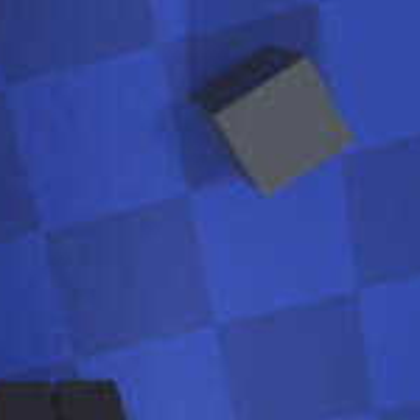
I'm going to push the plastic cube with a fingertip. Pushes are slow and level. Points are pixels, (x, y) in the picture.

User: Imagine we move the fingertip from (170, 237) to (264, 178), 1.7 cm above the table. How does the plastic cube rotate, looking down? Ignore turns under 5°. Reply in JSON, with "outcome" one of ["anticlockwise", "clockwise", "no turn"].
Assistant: {"outcome": "anticlockwise"}
